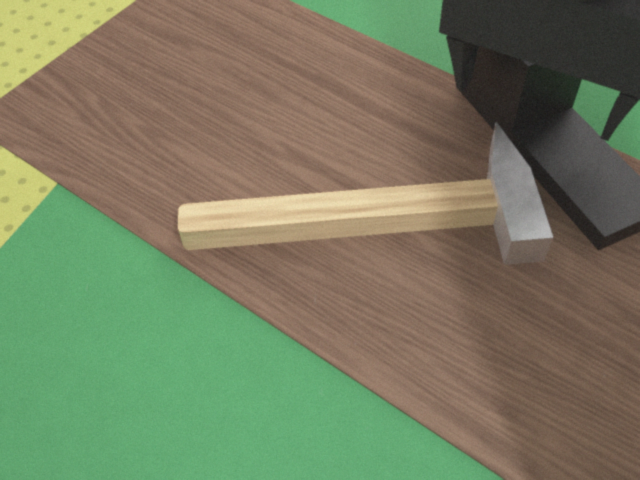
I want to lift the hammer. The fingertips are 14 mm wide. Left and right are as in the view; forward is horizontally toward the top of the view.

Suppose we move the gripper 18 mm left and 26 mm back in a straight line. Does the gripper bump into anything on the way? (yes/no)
no
